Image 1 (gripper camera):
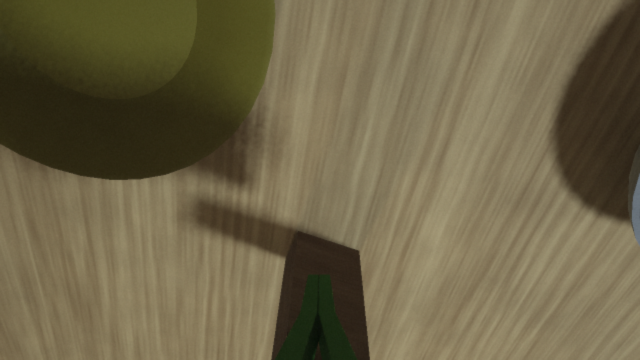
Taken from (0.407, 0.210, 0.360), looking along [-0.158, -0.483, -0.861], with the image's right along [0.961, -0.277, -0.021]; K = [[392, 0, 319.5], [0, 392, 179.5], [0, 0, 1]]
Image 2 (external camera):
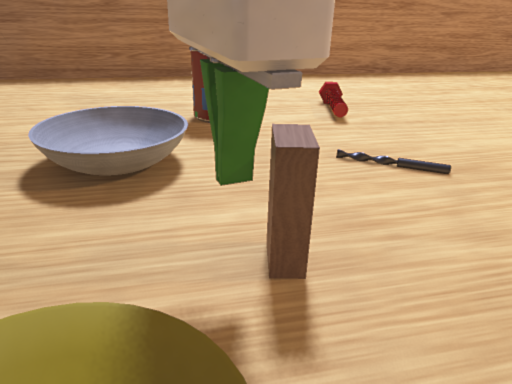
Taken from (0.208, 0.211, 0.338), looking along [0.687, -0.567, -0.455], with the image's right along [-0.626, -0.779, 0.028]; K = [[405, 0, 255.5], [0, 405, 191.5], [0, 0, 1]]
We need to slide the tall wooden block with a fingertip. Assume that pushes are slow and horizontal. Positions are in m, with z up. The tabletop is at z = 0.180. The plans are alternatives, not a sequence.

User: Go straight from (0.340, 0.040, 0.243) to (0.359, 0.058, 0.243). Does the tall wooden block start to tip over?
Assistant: Yes.

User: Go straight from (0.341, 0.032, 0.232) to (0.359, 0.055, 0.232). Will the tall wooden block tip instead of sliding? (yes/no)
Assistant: yes
